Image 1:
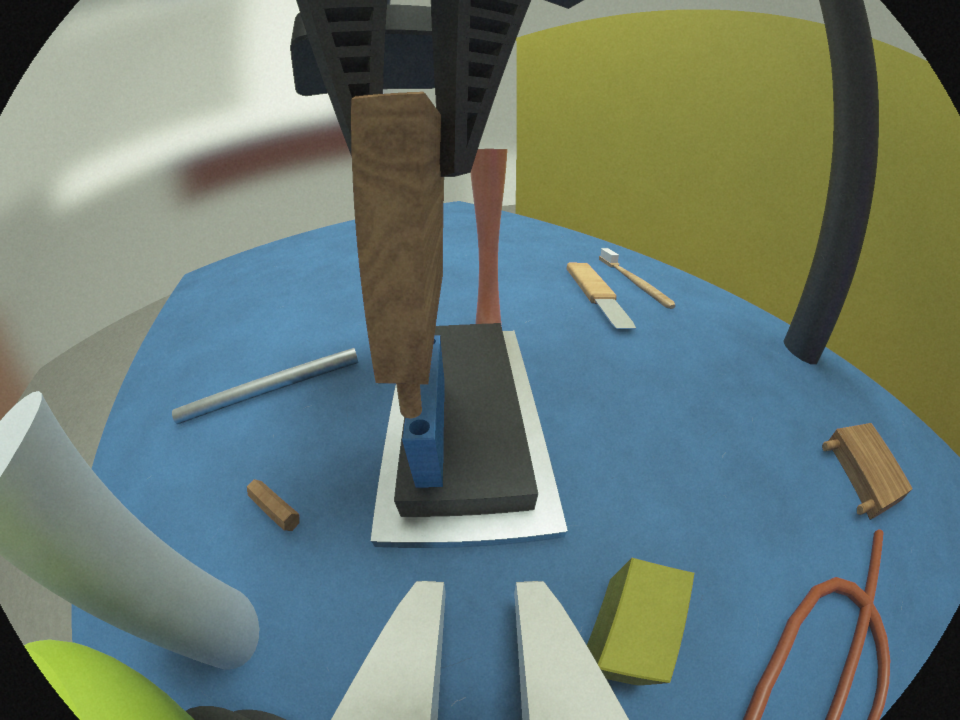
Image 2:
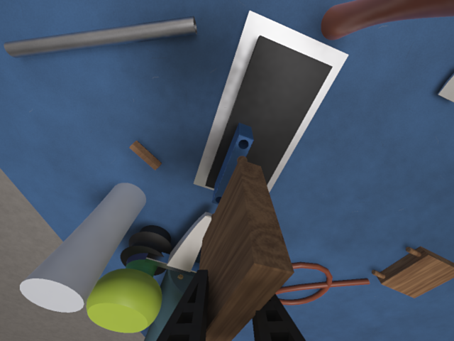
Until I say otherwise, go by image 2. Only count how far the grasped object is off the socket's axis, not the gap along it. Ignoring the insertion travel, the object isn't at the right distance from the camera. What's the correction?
Bring it closer to the camera.

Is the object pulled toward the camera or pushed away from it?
pushed

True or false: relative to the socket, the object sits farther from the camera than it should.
True

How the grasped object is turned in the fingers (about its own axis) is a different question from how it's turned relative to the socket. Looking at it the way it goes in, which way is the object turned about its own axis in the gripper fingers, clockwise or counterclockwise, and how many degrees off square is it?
22° clockwise

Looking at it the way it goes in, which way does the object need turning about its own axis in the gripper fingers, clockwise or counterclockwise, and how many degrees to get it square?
22° counterclockwise

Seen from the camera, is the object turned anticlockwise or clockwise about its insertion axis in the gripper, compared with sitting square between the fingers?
Clockwise

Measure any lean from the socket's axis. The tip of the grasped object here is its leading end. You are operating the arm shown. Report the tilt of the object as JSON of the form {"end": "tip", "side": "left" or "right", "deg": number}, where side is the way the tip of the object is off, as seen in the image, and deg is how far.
{"end": "tip", "side": "left", "deg": 4}

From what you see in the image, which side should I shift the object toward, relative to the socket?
The right
